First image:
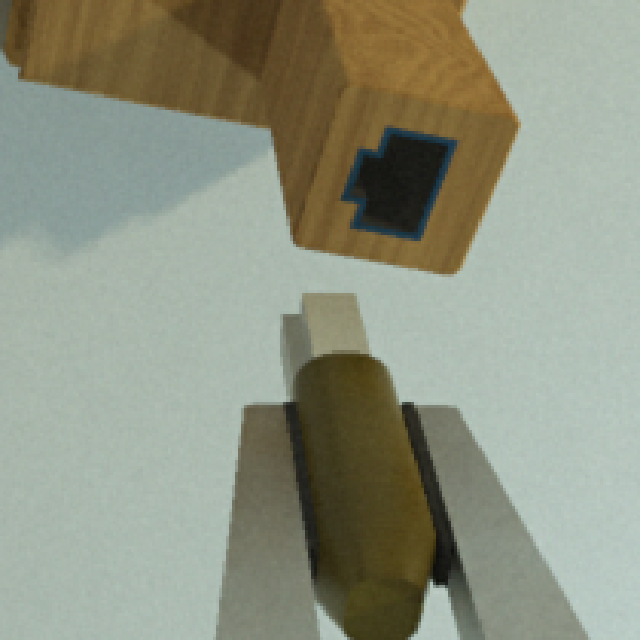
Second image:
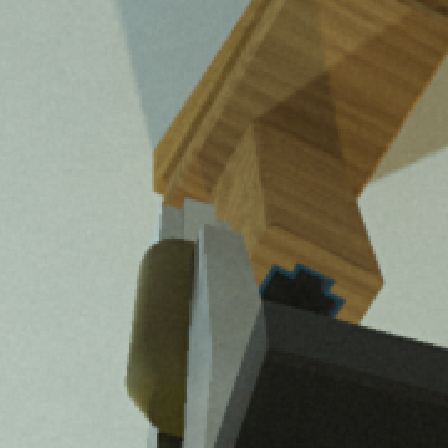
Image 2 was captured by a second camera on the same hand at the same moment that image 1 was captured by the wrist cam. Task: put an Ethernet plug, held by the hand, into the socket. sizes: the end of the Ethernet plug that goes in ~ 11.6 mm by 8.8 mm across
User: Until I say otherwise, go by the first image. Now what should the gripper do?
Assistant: Twist the Ethernet plug 12° clockwise, as seen from its back end. Shift the Ethernet plug 13.7 mm right and 17.2 mm to the near side. Then guide it straight in.
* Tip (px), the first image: (324, 329)
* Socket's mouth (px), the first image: (403, 185)
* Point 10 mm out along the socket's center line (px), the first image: (418, 227)
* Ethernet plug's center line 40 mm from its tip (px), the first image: (371, 556)
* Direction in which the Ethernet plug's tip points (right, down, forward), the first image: [0.01, -0.53, 0.85]
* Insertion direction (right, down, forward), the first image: [0.01, -0.53, 0.85]
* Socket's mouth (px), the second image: (297, 303)
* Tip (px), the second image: (190, 230)
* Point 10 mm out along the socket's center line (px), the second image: (302, 336)
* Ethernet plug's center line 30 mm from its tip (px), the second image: (188, 331)
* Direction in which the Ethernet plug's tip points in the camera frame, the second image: [0.00, -0.22, 0.98]
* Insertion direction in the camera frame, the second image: [0.00, -0.22, 0.98]
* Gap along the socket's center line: 0.2 mm
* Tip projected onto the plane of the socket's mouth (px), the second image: (190, 230)
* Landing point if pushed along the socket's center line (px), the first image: (324, 329)
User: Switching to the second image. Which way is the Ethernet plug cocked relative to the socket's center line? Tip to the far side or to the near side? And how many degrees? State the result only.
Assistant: 0°
